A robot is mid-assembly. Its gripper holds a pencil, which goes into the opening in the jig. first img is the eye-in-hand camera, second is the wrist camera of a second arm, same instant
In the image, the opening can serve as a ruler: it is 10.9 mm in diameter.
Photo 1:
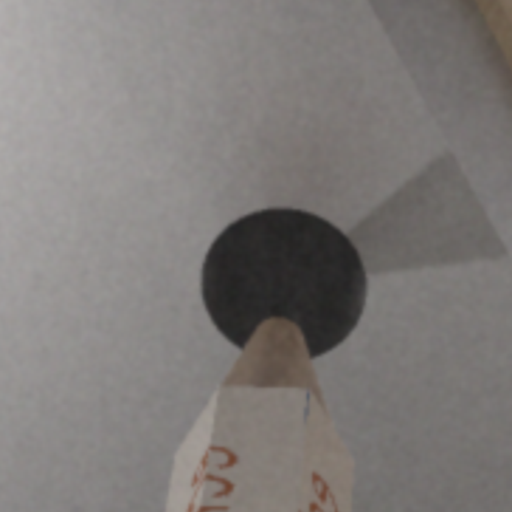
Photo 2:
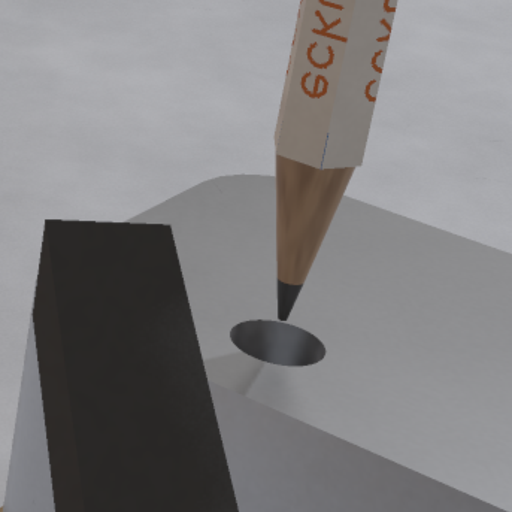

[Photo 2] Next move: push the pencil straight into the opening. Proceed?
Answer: Yes. It's lined up and straight, so push it straight in.
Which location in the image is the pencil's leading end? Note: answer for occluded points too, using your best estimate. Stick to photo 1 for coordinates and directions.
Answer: (282, 305)
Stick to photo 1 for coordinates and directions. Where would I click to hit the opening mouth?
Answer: (283, 286)
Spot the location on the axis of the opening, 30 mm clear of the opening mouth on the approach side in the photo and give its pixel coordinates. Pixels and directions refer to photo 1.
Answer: (255, 510)
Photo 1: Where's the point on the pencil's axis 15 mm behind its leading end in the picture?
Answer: (270, 412)
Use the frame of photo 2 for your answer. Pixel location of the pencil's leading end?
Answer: (282, 319)
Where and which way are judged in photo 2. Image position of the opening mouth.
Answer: (277, 342)
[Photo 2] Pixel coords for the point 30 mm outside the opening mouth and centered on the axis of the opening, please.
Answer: (328, 97)
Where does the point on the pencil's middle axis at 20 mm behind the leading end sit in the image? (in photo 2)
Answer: (315, 157)
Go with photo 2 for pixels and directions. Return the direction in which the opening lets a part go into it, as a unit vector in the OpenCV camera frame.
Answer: [-0.09, 0.91, 0.40]
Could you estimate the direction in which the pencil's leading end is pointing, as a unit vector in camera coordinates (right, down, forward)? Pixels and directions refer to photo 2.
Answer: [-0.09, 0.91, 0.40]
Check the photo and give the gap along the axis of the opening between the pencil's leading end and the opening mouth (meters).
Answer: 0.0031
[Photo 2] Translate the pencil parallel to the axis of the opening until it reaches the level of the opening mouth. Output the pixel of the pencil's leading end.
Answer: (277, 342)
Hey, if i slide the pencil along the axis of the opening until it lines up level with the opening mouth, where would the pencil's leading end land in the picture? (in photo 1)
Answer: (285, 285)
